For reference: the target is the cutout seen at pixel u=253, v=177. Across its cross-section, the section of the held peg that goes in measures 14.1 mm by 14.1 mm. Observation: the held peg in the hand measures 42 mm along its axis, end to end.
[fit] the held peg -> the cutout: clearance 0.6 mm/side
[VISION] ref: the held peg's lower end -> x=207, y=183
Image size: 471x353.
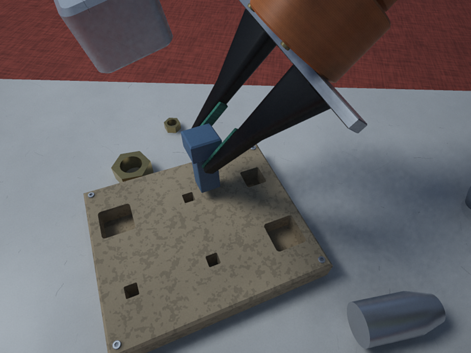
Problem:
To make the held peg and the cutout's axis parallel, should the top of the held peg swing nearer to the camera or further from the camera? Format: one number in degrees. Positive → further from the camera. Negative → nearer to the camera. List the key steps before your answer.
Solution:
If it were straight, the held peg would be seen about 37° from end-on
It's seen about 46° from end-on
Its top leans 46 - 37 = 9° further from the camera, so its tip points nearer to the camera
So: -9

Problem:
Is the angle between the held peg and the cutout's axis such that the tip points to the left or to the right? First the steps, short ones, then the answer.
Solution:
Tip at x=207, y=183
30 mm back along its center line: x=202, y=150
If it were straight, that would be at x=205, y=154
The difference has a component of 3.3 px to the left
At about 1.59 px/mm, that's 3.3 / 1.59 = 2.1 mm
Its top leans asin(2.1 / 30) = 4° that way, so its tip points to the right
So: Right

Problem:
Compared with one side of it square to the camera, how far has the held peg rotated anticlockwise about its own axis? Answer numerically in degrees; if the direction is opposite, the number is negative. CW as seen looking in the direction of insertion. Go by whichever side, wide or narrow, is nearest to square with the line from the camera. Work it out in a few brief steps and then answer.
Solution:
Across its tip, its midline runs from x=198, y=186 to x=216, y=180
Square to the camera, that would run from x=197, y=184 to x=217, y=181
So it's rolled about 15° anticlockwise
So: 15

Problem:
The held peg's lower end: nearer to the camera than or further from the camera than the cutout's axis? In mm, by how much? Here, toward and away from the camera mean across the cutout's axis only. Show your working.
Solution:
Tip at x=207, y=183, cutout at x=253, y=177
Gap along the axis ≈ 6.5 mm
Pushed straight in, it lands at x=208, y=188
Its miss has a component of 12.9 px nearer to the camera
Scale that way ≈ 1.1 px/mm
Offset = 12.9 / 1.1 = 11.7 mm
So: 11.7 mm nearer

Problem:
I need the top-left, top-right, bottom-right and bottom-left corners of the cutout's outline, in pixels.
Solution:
x=239, y=172, x=257, y=166, x=266, y=181, x=247, y=187

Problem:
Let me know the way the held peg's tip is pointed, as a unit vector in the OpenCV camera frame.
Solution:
[0.04, 0.72, 0.69]

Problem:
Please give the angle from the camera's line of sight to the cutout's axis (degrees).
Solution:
38
